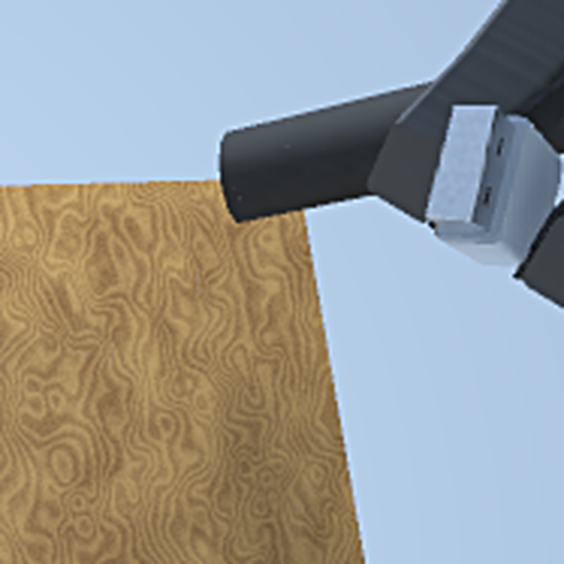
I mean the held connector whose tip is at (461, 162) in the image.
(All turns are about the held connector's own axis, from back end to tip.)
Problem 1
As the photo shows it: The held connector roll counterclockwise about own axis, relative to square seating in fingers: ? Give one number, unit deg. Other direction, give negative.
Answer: 26.2

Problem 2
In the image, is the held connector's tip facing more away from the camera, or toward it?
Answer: Toward
